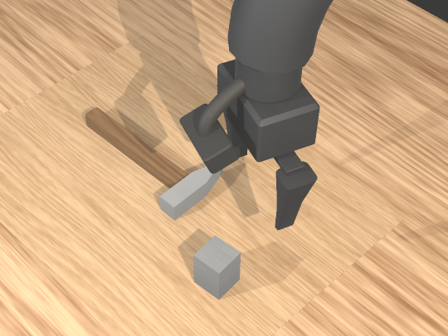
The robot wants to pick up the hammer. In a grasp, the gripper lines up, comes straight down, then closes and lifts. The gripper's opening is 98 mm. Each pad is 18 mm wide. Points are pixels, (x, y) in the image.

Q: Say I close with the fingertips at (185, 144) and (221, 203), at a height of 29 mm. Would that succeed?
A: No.
